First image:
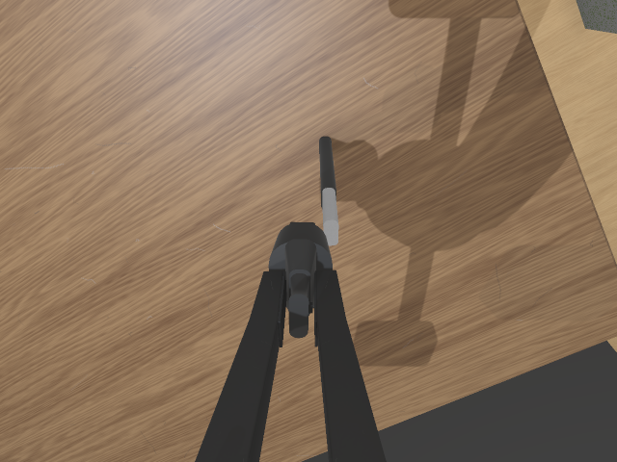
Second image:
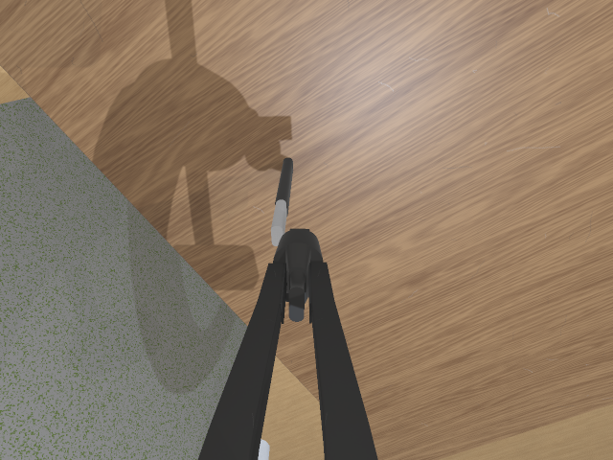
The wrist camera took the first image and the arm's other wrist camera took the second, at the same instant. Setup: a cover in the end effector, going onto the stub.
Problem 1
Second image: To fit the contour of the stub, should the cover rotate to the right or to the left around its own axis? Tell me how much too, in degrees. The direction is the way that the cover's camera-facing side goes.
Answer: Left, 2°

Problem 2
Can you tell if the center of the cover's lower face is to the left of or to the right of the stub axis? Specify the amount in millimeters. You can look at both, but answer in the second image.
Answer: Right, 13.4 mm

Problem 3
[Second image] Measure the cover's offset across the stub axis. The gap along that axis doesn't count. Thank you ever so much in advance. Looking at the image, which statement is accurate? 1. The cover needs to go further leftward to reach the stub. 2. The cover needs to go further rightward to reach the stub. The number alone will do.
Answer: 1

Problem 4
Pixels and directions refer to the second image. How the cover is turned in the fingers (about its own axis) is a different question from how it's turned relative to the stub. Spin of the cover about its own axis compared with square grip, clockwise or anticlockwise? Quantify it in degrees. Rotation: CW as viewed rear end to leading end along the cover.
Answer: Clockwise, 2°

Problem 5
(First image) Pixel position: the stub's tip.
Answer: x=331, y=233

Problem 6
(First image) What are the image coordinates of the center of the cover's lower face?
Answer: x=302, y=239

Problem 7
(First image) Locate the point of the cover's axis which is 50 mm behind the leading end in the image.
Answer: x=299, y=307

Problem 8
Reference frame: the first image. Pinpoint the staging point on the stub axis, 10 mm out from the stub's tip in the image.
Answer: x=331, y=243

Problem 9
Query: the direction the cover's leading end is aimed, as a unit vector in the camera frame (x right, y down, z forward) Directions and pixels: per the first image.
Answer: [0.01, -0.48, 0.88]

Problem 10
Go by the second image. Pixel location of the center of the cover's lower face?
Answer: x=299, y=242

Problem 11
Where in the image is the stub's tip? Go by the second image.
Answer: x=277, y=236

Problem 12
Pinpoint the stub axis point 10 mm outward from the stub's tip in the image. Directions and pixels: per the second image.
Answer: x=275, y=245

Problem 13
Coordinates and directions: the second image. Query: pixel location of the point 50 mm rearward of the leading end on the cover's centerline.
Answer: x=297, y=297

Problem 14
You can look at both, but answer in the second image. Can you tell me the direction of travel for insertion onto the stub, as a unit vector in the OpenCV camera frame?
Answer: [0.01, -0.48, 0.88]

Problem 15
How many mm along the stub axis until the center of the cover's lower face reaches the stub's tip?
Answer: 6.3 mm

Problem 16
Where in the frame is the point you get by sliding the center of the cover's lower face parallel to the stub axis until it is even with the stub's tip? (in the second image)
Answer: x=299, y=236

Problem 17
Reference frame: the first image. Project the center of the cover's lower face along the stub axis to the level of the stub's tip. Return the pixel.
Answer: x=302, y=232
